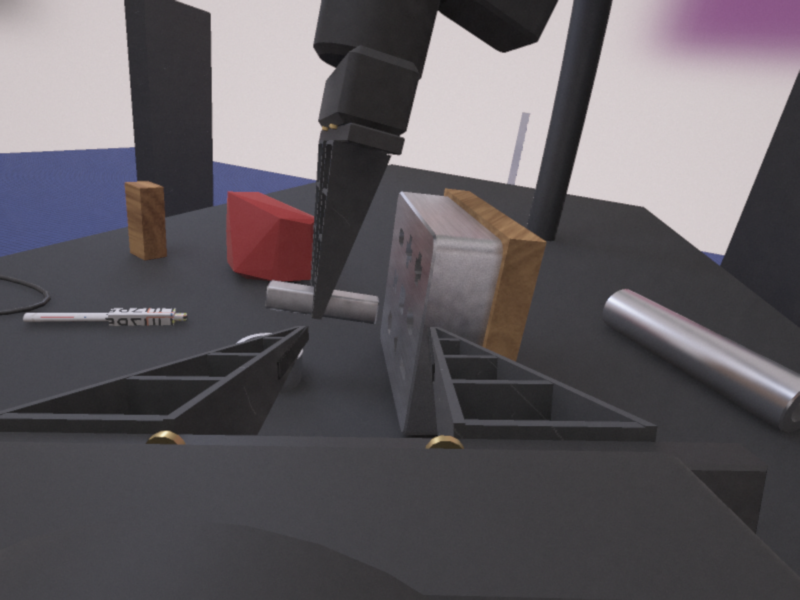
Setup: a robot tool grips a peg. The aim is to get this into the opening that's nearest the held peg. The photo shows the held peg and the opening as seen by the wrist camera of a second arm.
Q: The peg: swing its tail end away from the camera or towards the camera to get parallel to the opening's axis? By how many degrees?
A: towards, 2°

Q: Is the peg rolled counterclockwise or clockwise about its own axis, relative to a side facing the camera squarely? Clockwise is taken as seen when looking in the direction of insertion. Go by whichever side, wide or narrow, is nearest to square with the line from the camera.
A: clockwise

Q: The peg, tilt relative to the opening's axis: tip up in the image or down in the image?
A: down

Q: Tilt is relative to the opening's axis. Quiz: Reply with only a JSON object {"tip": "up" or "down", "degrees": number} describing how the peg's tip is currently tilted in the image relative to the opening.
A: {"tip": "down", "degrees": 5}

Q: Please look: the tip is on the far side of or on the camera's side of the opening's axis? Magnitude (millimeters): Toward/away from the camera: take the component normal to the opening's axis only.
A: Can't tell exactly from this view: probably between 9.0 mm to the camera's side and 3.0 mm to the far side. I'd look again from closer, or from another side.

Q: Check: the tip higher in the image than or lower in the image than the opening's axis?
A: lower

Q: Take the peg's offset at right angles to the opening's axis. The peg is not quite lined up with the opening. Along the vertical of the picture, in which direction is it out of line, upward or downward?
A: Downward

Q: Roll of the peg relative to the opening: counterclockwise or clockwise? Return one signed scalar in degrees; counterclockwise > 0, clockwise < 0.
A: 6
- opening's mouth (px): [402, 299]
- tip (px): [376, 310]
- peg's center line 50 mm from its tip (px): [272, 294]
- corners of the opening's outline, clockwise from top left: [401, 281], [405, 292], [402, 317], [398, 306]
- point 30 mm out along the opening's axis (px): [340, 295]
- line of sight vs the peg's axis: 84°
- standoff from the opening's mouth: 12.0 mm
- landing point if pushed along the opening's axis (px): [401, 311]
